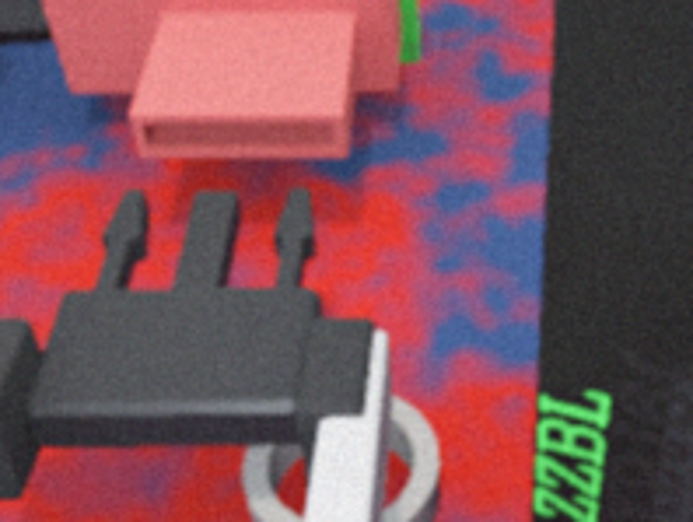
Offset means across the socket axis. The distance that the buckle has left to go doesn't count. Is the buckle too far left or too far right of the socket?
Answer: left
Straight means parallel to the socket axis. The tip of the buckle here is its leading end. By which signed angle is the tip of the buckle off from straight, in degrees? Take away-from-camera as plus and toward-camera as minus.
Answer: +2°
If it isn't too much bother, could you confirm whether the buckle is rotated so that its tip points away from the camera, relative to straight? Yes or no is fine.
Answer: Yes
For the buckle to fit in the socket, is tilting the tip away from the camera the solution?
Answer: No
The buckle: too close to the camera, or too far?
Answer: Too close
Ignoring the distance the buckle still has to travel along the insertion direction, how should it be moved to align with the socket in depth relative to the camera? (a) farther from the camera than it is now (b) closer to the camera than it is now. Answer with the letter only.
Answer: a
